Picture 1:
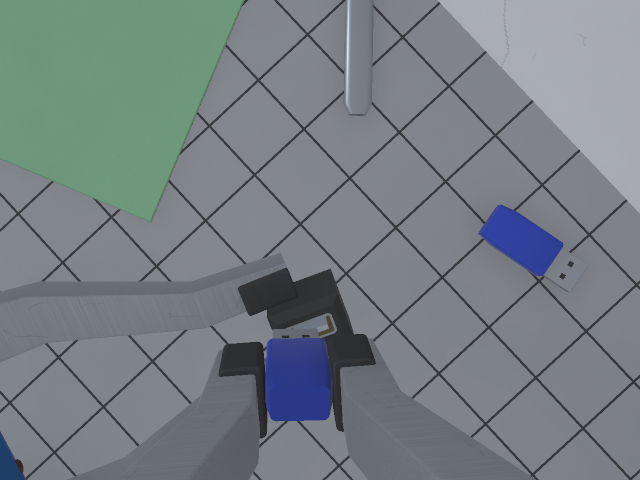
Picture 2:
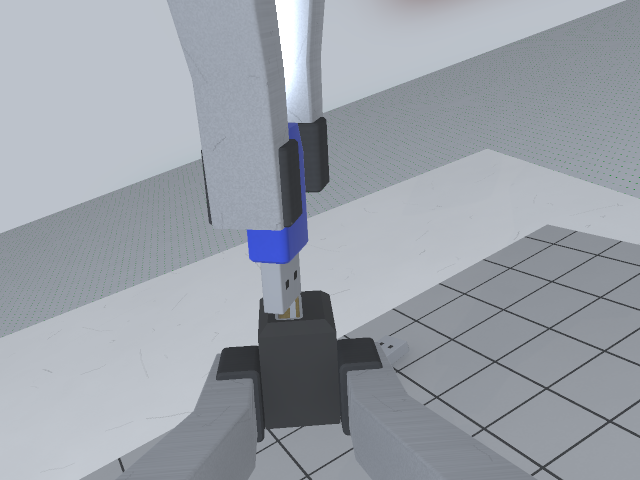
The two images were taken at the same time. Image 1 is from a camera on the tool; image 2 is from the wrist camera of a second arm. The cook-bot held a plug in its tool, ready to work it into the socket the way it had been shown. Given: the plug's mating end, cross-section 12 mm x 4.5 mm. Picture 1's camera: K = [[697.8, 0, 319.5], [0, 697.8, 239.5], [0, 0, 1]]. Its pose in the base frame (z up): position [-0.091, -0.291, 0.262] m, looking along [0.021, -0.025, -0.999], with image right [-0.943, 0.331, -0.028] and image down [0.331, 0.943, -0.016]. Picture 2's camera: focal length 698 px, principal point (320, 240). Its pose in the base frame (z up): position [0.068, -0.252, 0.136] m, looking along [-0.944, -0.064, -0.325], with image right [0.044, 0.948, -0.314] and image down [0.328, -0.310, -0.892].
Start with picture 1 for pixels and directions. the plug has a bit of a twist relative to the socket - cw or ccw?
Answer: cw
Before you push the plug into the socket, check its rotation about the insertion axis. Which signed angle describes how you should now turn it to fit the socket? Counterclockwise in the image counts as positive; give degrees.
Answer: +21°
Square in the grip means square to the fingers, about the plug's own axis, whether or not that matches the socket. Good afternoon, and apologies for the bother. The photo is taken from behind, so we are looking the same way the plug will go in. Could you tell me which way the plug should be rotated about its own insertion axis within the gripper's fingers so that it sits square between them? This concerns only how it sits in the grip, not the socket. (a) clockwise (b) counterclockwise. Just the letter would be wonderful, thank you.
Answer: b
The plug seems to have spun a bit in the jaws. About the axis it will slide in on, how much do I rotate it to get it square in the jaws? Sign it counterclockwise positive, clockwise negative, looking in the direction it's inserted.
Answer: 4°
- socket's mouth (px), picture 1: (310, 330)
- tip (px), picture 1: (295, 336)
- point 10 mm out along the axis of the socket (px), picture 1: (312, 344)
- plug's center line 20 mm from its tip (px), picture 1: (297, 367)
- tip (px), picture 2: (283, 302)
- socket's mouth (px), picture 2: (288, 306)
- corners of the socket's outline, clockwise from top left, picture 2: (277, 296), (298, 294), (300, 317), (278, 319)
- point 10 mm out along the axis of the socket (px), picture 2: (285, 265)
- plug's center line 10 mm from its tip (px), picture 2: (280, 260)
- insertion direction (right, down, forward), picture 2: [0.05, 0.94, 0.33]
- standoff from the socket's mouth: 2.9 mm
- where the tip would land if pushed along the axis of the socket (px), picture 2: (284, 314)
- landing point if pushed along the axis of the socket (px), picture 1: (294, 332)
